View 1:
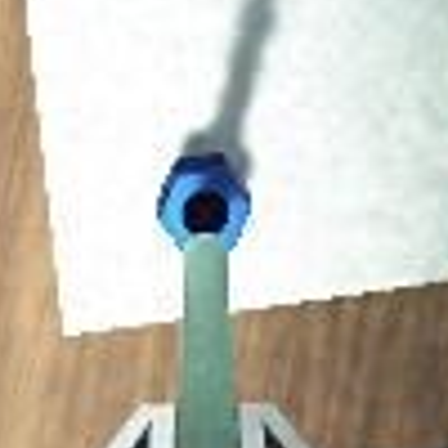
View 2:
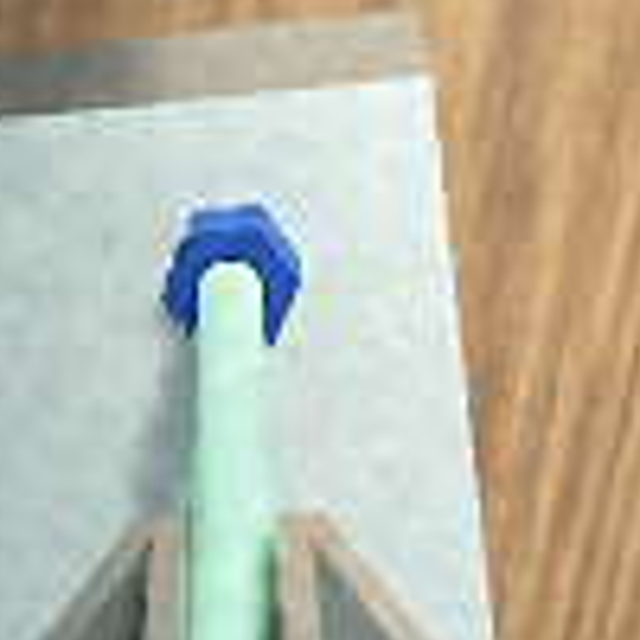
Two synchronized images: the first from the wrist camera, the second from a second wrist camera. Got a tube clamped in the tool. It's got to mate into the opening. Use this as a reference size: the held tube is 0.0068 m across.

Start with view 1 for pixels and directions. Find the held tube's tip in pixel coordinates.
(205, 254)

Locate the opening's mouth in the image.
(205, 213)

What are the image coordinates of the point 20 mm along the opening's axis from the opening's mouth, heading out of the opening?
(213, 260)

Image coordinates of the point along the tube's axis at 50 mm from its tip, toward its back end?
(206, 407)

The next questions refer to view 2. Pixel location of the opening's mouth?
(230, 292)

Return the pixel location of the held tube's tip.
(229, 293)

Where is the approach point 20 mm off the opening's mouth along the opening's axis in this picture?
(219, 361)

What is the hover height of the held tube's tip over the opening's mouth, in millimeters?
9 mm

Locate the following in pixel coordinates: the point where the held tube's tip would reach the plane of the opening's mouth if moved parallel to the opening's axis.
(234, 264)

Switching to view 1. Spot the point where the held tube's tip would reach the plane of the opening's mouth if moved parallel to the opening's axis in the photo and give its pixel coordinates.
(202, 233)

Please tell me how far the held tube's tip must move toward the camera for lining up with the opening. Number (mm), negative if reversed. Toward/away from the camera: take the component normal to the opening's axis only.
3

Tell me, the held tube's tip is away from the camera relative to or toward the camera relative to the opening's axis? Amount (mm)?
away, 3 mm

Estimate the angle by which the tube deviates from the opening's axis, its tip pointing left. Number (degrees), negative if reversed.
-3.1

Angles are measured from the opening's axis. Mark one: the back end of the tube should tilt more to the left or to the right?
right

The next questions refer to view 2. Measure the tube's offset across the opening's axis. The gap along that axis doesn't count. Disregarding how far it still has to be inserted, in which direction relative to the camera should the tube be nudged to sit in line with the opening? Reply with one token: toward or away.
away

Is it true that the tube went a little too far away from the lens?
No

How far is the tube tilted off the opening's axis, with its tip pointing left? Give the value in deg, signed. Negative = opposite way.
3.3

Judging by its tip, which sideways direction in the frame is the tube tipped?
Left
